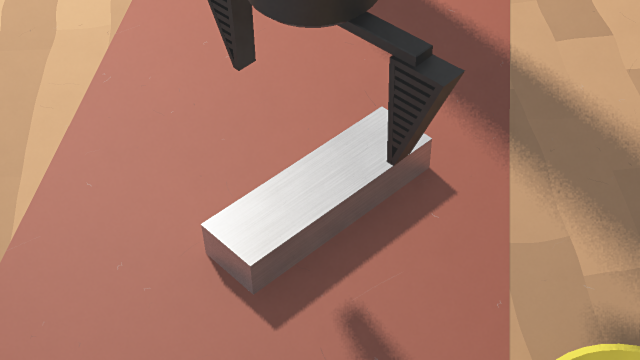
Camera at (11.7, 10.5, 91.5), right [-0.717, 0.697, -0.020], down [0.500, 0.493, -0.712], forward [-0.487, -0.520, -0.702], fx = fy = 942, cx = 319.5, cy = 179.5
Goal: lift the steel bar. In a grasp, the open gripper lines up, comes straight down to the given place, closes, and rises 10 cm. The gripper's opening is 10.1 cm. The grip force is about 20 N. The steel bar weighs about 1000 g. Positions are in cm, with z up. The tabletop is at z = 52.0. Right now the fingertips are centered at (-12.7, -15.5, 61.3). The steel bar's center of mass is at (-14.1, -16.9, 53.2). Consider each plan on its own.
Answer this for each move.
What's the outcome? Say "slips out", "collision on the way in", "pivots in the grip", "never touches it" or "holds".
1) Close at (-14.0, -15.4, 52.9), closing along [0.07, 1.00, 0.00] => holds
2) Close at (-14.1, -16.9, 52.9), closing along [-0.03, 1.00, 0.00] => holds
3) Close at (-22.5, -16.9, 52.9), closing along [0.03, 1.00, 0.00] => never touches it
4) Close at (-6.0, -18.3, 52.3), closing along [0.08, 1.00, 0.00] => never touches it
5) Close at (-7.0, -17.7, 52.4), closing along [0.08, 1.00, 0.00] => pivots in the grip
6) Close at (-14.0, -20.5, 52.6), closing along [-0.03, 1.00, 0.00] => collision on the way in
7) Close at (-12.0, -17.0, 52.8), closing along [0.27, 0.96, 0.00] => pivots in the grip
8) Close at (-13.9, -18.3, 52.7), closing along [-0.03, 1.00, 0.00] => holds
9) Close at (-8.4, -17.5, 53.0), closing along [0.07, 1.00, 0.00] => pivots in the grip
